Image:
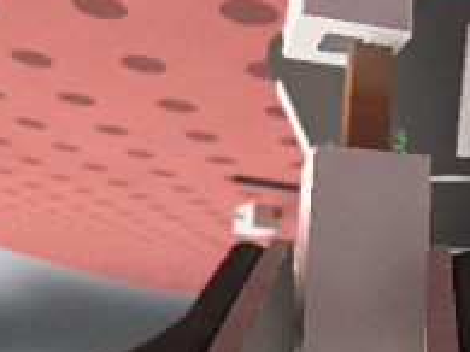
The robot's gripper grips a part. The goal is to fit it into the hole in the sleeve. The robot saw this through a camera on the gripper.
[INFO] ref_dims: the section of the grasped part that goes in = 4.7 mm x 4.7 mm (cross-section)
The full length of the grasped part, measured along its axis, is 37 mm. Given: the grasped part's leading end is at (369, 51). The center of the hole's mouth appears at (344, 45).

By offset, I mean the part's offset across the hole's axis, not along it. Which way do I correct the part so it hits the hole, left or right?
left

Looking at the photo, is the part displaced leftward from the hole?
No

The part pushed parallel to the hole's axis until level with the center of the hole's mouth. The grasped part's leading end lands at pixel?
(370, 48)

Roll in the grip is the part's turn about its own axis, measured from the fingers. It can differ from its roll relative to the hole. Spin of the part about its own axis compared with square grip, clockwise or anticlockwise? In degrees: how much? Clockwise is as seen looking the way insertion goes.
Hard to tell from this view: somewhere between 24° clockwise and 4° anticlockwise. I'd look again from closer, or from another side.

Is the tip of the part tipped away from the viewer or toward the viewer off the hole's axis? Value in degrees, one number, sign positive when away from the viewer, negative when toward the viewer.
0

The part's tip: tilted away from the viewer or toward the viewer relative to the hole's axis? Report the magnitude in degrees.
0°

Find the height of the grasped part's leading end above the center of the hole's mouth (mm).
0.3

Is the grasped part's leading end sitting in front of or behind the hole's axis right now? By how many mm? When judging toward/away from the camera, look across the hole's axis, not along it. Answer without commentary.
0.5 mm behind

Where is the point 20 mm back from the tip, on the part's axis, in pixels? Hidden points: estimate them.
(360, 224)

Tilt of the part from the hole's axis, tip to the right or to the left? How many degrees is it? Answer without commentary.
0°

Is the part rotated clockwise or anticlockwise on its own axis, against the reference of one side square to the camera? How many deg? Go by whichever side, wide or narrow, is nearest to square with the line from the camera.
Can't tell exactly from this view: probably between 29° clockwise and 0°. I'd look again from closer, or from another side.

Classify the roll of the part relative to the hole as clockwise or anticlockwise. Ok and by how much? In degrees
Hard to tell from this view: somewhere between 4° clockwise and 24° anticlockwise. A closer look or another angle would help.
